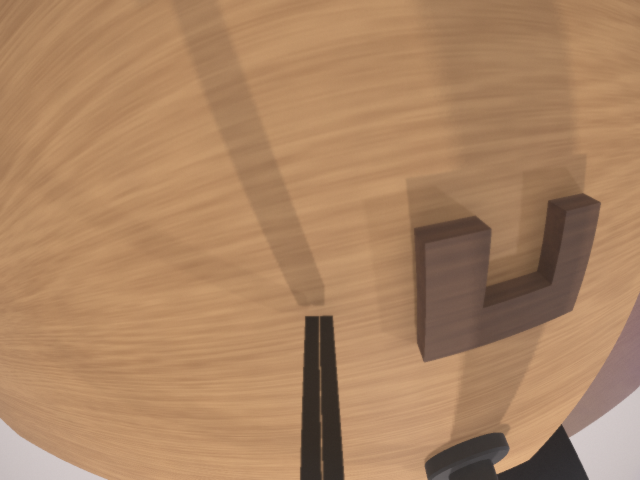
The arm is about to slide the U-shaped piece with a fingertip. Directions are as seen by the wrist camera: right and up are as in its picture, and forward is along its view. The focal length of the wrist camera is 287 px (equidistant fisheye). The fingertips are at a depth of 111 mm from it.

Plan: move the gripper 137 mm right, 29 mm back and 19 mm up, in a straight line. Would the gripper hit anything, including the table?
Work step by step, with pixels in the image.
Path of the gripper's tip: (319, 322) to (614, 270)
Height above the table: 5 mm to 25 mm
After 36 mm, a finger hits the U-shaped piece at (425, 305).
Answer: Yes

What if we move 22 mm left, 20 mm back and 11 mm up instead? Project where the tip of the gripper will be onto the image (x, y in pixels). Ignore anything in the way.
(252, 306)

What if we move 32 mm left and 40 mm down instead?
(246, 402)

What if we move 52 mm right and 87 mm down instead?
(418, 467)
